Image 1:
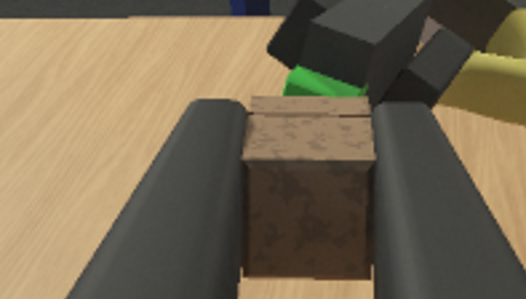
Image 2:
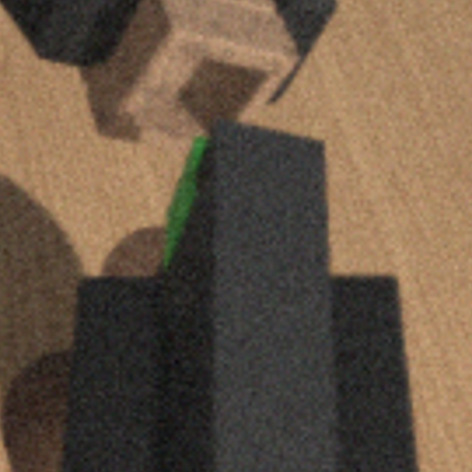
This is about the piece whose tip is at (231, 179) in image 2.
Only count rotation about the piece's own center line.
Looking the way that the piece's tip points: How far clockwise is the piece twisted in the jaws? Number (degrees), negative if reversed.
+17.0
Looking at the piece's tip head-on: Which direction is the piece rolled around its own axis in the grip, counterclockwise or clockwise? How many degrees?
counterclockwise, 17.0°
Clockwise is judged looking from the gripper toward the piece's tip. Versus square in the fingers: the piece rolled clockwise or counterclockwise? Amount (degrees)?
clockwise, 17.0°
